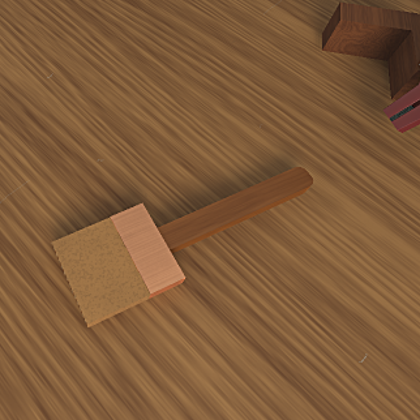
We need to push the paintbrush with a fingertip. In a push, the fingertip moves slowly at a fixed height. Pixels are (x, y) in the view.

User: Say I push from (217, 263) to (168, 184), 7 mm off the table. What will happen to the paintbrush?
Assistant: It slides, and turns counterclockwise by about 35° (seen from above).

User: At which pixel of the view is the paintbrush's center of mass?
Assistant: (162, 241)

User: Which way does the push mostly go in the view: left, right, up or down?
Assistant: up
